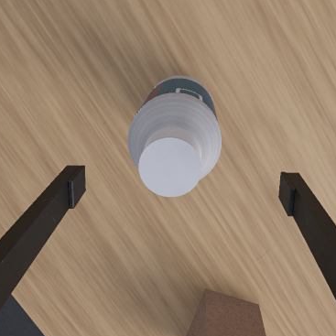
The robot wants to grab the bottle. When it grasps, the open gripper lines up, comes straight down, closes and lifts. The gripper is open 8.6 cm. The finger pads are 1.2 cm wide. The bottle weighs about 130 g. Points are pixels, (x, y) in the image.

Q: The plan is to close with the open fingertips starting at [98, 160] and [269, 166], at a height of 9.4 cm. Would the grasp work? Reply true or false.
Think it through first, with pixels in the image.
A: Way in: clear.
The fingers overlap it by 2.1 cm from their tips.
Width at the pads: 2.9 cm
Once gripped, the pads press on it about 20° from head-on.
Weight: about 130 g
Center of mass: [177, 126], 0.6 cm horizontally from the middle of where it's gripped
The pads can hold that.
Answer: true
